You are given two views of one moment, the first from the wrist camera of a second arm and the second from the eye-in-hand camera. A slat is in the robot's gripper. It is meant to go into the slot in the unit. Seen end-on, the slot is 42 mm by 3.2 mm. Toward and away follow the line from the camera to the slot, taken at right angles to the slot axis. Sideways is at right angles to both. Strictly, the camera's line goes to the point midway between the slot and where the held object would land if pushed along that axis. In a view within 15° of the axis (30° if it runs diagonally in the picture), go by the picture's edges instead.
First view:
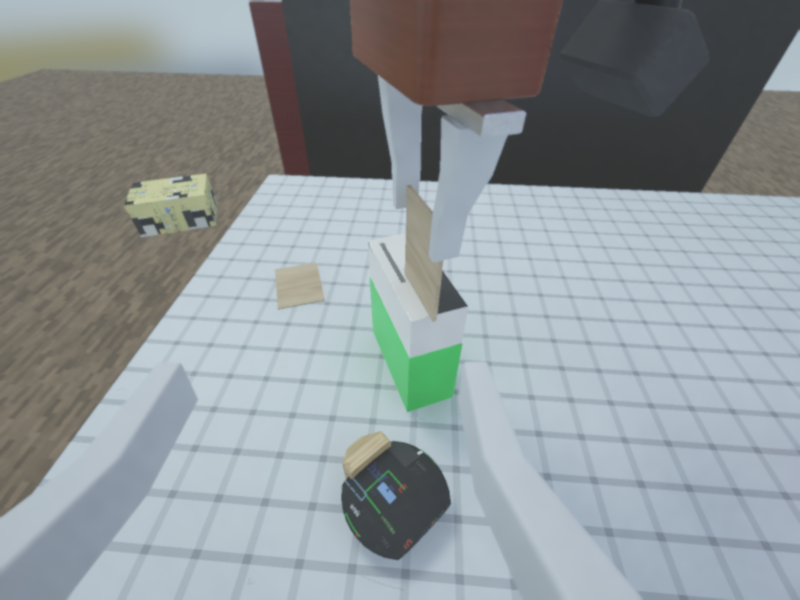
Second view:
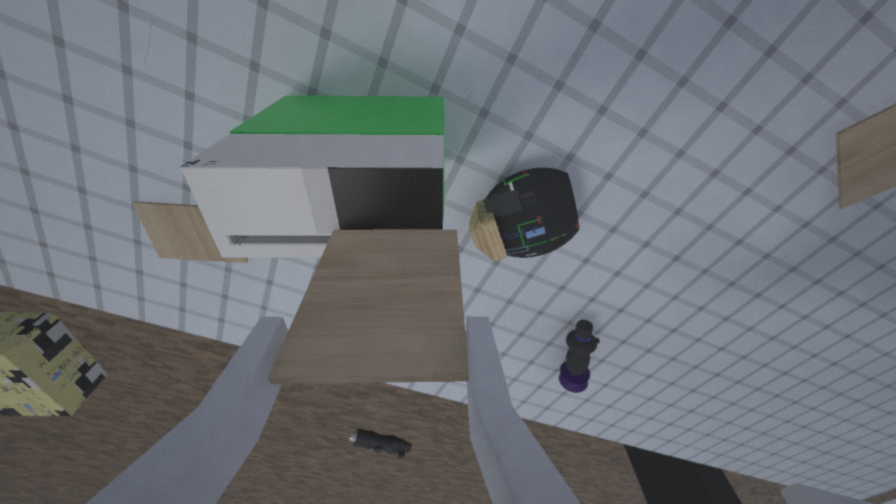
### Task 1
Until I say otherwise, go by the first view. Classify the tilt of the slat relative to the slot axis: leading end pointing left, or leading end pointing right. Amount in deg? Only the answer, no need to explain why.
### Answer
0°
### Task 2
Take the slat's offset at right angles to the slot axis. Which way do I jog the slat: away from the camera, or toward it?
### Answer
away
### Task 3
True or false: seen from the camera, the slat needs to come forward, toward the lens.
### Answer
False
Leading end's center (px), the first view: (419, 296)
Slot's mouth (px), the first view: (392, 261)
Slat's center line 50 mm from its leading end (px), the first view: (424, 217)
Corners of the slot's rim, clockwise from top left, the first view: (379, 243), (383, 242), (406, 281), (401, 282)
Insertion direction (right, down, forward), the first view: [-0.01, 0.73, 0.69]
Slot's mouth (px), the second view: (292, 240)
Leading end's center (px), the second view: (395, 232)
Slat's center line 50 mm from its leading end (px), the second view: (373, 354)
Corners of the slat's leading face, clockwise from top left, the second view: (333, 229), (457, 229), (456, 234), (334, 235)
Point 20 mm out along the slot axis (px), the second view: (268, 278)
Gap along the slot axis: 0.4 mm
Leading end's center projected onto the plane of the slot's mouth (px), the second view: (395, 231)
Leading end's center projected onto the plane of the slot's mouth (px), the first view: (419, 296)
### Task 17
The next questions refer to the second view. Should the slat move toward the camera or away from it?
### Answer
away
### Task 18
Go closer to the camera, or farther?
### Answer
Farther.
